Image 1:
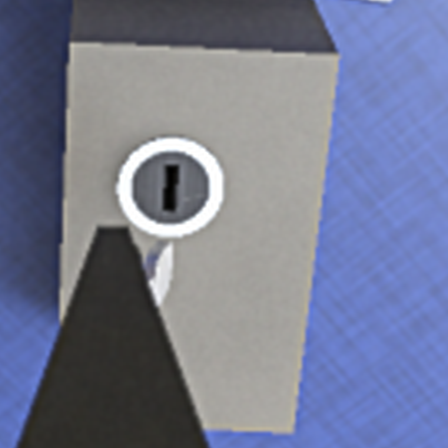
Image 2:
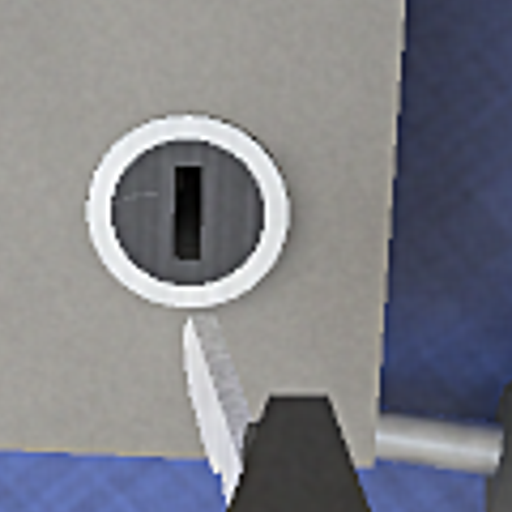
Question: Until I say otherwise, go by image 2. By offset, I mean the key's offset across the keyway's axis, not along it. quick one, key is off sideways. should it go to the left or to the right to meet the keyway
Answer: to the left
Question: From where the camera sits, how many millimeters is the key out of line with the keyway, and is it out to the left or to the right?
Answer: 1.9 mm, to the right
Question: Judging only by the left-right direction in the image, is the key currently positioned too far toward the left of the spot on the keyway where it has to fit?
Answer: No
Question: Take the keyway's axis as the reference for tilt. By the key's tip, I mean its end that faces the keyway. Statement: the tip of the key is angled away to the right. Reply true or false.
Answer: false
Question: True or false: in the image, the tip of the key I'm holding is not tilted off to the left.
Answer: False
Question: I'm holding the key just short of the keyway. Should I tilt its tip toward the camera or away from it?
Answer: Away from the camera.
